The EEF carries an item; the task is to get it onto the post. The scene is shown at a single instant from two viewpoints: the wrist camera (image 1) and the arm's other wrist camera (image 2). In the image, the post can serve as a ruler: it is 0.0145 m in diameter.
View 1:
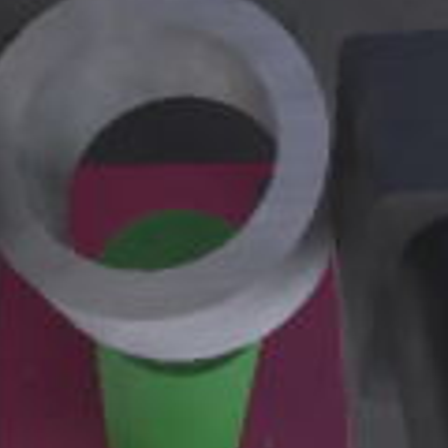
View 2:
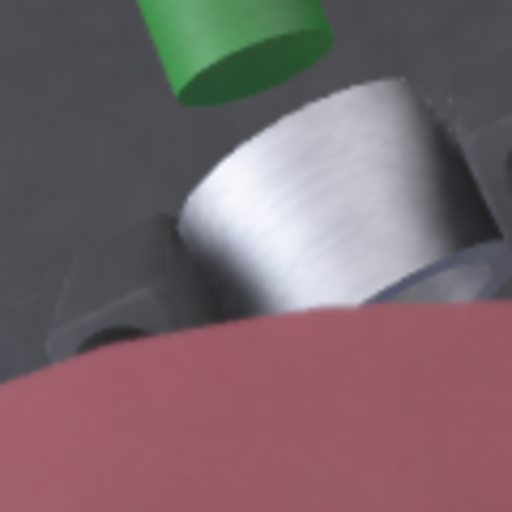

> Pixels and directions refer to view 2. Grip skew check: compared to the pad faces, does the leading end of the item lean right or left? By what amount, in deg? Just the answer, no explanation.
Left, 8°

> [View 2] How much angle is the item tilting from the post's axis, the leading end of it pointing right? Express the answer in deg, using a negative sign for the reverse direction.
-8

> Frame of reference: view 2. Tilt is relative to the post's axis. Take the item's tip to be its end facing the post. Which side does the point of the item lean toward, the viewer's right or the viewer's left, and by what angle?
The viewer's left, 8°

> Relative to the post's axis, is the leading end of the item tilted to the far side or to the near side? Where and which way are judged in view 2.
Far side

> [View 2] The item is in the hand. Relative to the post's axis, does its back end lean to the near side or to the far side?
Near side

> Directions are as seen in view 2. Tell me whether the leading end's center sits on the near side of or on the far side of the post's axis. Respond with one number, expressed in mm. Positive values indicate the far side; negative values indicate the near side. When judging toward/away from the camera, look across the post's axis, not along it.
+4.5

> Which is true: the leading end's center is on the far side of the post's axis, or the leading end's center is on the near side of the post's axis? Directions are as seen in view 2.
Far side
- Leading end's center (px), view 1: [180, 204]
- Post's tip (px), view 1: [179, 291]
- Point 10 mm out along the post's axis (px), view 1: [181, 251]
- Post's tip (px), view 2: [256, 69]
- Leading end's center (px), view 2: [302, 164]
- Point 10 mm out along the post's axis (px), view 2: [299, 174]
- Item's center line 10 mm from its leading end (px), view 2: [359, 258]
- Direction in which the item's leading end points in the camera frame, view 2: [-0.49, -0.82, 0.29]
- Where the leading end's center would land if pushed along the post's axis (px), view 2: [267, 80]
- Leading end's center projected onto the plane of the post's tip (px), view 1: [178, 240]
